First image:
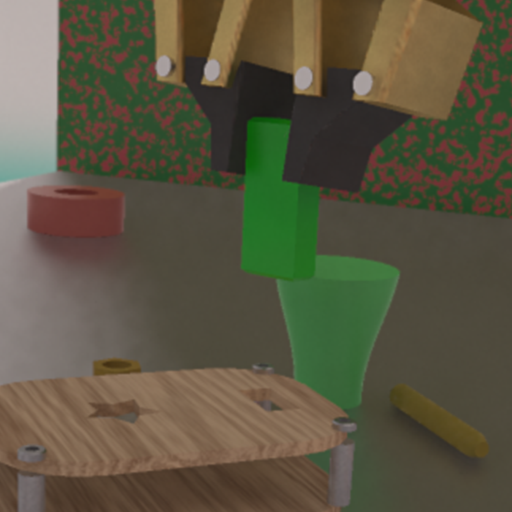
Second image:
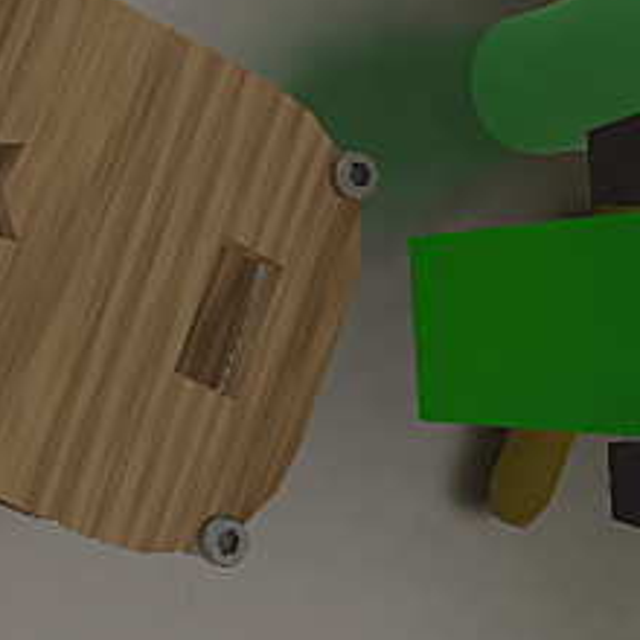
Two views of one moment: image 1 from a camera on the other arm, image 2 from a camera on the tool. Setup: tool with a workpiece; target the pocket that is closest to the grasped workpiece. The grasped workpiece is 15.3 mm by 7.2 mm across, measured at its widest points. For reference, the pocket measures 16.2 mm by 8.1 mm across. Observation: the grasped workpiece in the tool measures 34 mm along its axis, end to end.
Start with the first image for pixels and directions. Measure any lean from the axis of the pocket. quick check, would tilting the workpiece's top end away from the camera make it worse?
yes
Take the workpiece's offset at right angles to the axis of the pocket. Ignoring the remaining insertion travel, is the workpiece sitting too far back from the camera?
No.
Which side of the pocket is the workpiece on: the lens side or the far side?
the lens side
